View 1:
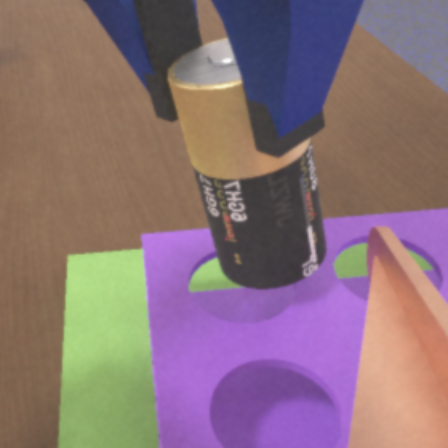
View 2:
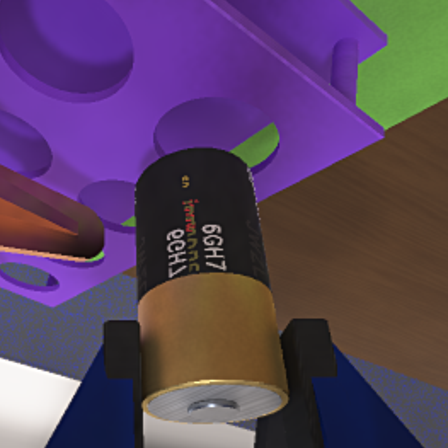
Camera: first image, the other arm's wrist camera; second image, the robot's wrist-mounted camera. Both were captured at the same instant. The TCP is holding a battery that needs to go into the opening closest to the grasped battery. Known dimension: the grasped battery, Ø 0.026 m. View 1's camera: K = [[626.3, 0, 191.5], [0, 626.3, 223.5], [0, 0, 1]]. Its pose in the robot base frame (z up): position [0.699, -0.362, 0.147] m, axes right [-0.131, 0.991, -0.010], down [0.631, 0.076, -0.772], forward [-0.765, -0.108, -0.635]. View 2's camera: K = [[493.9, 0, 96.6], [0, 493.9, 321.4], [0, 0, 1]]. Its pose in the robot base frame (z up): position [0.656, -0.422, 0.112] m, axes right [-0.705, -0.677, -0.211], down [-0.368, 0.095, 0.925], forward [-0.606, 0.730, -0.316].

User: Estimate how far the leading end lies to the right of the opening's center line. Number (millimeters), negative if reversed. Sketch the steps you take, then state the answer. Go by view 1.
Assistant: Leading end at [272, 254], opening at [242, 282]
Gap along the axis ≈ 7.3 mm
Pushed straight in, it lands at [270, 275]
Its miss has a component of 27.4 px to the right
Scale that way ≈ 4.07 px/mm
Offset = 27.4 / 4.07 = 6.7 mm
Final answer: 6.7
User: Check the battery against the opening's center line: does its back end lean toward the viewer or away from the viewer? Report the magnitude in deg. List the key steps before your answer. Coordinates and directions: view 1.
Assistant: If it were straight, the battery would be seen about 48° from end-on
It's seen about 52° from end-on
Its back end leans 52 - 48 = 4° away from the viewer, so its leading end points toward the viewer
Final answer: away, 4 degrees
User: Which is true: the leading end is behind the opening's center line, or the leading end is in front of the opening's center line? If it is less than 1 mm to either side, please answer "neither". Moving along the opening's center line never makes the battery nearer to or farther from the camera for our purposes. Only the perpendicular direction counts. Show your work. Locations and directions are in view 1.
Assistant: View 1: leading end at [272, 254], opening at [242, 282]
View 2: leading end at [192, 189], opening at [214, 144]
Let g be the gap along the axis, d the offset away from view 1's camera, and s the offset to the right in view 1
s ≈ 6.7 mm
In view 1 it looks 7.3 mm out along the axis: 0.71 g + 0.7 d - 0.02 s = 7.3
In view 2 it looks -3.1 mm across the axis (right is positive): 0.64 d - 0.77 s = -3.1
Solving: g = 7.3 mm, d = 3.2 mm
Final answer: behind
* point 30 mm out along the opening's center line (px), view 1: [247, 183]
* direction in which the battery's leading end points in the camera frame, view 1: [0.23, 0.80, 0.55]
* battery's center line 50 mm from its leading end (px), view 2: [213, 406]
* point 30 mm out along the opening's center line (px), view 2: [193, 268]
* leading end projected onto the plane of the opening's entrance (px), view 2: [197, 163]
